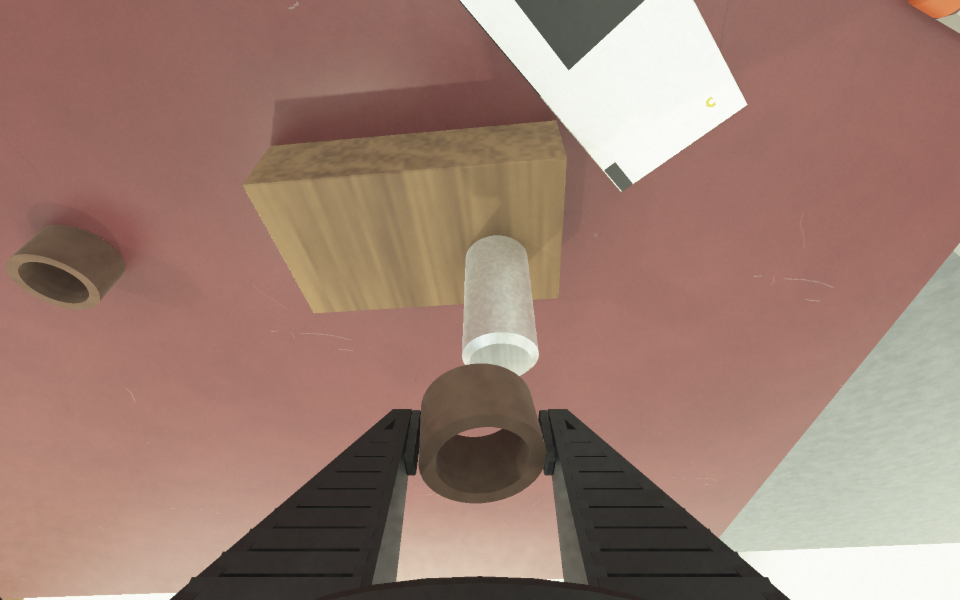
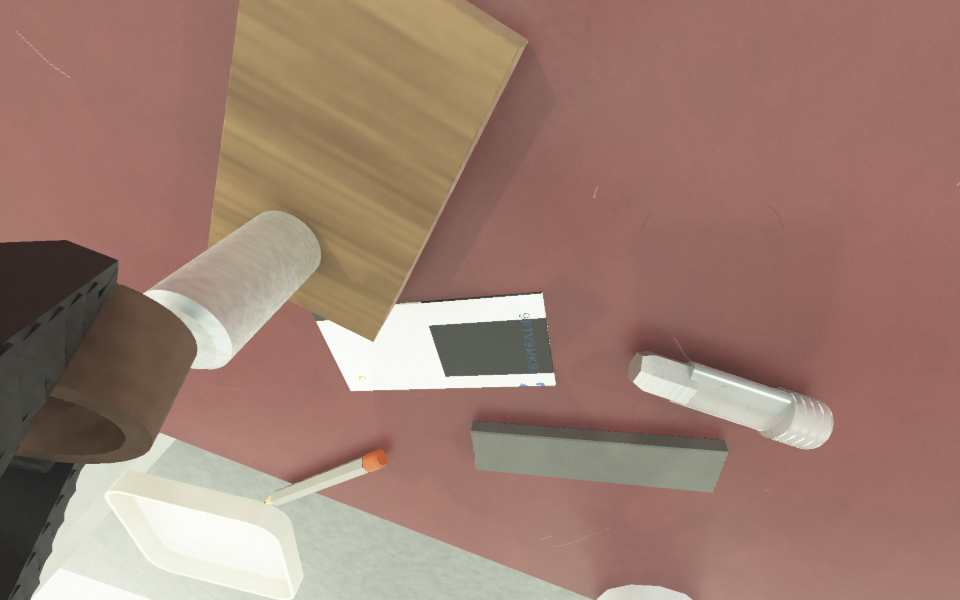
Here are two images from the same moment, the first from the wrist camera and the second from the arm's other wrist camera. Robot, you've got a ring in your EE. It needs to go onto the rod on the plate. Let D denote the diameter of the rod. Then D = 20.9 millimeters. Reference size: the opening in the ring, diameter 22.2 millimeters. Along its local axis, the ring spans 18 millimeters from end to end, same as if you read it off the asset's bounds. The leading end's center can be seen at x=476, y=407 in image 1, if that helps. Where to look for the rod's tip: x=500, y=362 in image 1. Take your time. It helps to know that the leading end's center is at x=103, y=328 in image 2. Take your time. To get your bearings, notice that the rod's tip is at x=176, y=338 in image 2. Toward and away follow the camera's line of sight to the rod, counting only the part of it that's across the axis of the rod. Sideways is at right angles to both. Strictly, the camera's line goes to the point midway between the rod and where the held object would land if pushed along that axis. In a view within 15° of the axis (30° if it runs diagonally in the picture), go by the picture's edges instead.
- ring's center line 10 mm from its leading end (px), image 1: x=480, y=435
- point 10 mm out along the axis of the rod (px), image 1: x=501, y=395
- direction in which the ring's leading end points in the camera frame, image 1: [-0.09, -0.49, 0.87]
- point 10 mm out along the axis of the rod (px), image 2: x=136, y=372
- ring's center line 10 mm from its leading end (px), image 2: x=68, y=378
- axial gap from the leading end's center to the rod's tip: 9.2 mm
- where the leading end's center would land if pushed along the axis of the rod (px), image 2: x=145, y=299
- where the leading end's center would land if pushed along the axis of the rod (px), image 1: x=477, y=377

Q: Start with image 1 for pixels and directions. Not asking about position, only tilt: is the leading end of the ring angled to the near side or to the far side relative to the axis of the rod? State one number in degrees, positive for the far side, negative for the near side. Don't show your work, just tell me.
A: +16.8

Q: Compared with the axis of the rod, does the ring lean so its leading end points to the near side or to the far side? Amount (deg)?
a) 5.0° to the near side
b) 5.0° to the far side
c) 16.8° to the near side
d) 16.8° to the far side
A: d

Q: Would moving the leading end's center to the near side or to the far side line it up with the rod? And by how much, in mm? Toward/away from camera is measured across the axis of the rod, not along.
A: 7.1 mm to the near side

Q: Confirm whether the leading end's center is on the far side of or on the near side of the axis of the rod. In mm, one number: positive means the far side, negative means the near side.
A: +7.1

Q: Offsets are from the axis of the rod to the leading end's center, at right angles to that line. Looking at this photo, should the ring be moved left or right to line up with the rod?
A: It should be moved right.

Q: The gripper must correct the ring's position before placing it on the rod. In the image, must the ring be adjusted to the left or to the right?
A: To the right

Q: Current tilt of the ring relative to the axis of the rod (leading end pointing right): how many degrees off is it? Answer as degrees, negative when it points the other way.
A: -5.5

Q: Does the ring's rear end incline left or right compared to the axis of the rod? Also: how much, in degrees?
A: 5.5° right
